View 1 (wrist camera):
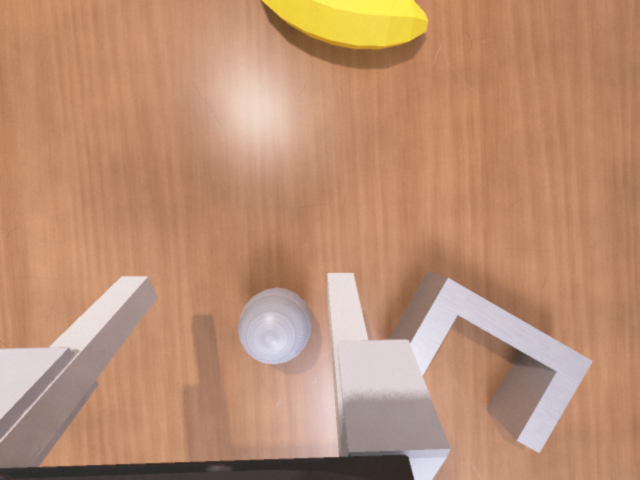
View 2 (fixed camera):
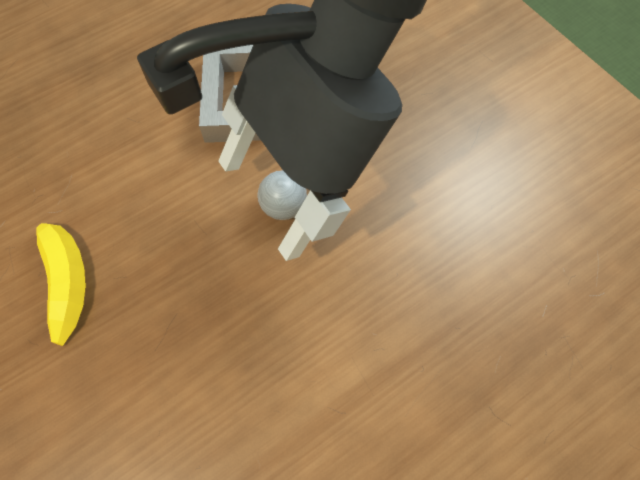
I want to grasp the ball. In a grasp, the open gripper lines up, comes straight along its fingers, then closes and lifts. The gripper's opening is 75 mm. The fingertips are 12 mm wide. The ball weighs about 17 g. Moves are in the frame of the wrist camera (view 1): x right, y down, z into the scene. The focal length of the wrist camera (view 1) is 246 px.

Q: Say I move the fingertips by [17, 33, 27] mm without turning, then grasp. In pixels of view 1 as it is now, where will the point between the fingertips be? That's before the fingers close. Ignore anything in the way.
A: [288, 336]

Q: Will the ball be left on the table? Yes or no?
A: No

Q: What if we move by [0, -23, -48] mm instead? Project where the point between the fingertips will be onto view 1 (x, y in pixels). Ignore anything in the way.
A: [175, 225]

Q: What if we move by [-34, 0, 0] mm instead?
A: [163, 284]
